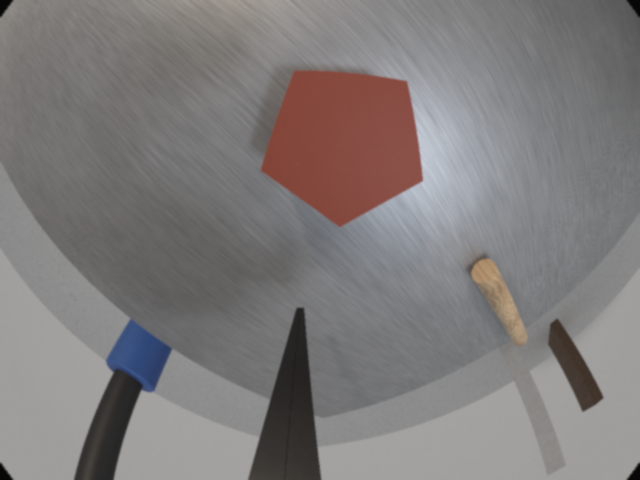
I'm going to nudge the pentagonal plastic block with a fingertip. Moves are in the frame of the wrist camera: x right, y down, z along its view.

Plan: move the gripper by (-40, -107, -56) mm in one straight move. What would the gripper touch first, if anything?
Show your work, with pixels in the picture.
Path of the gripper's tip: (300, 309) to (196, 73)
Height above the table: 23 mm to 15 mm
Nothing is in the way.
Answer: Nothing

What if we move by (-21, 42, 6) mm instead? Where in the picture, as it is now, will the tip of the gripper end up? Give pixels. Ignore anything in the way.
(270, 367)

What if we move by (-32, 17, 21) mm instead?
(255, 323)
